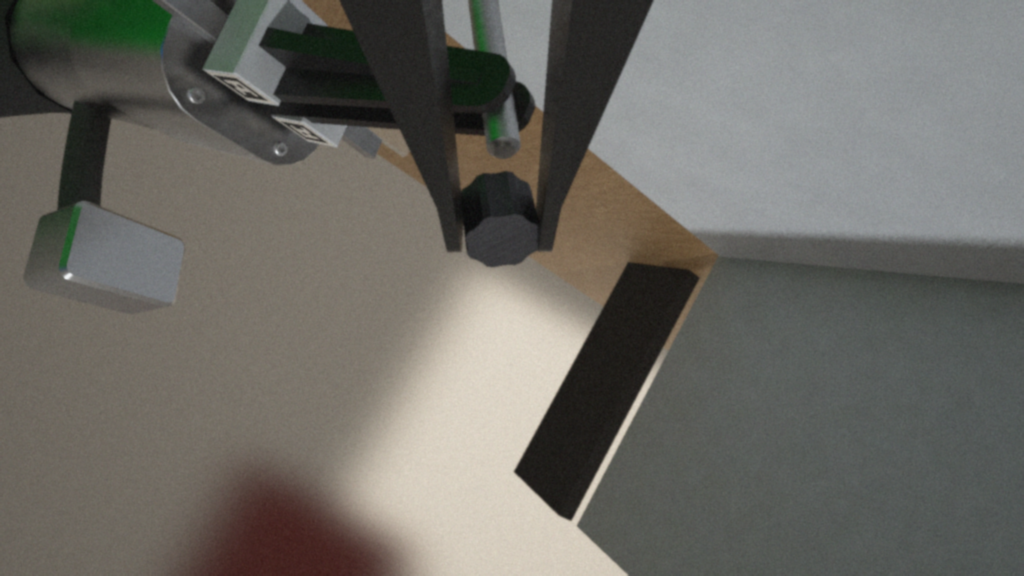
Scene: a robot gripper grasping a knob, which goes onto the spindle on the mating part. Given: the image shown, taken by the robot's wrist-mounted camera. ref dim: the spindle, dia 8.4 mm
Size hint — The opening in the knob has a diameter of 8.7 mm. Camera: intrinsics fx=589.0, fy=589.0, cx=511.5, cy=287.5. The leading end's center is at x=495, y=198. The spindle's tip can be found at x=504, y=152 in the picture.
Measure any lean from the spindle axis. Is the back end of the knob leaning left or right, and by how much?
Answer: Right, 2.3°
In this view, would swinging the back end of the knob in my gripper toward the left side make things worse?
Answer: No
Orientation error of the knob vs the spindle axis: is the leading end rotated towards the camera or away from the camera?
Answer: away
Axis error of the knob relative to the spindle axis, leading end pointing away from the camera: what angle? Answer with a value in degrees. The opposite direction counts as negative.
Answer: 15.4
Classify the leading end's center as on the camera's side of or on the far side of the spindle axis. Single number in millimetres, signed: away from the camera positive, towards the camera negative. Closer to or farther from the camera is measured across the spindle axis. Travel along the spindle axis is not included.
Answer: 6.7
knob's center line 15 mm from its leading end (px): x=503, y=241
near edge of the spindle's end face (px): x=503, y=146
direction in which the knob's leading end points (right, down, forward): [-0.14, -0.78, 0.61]
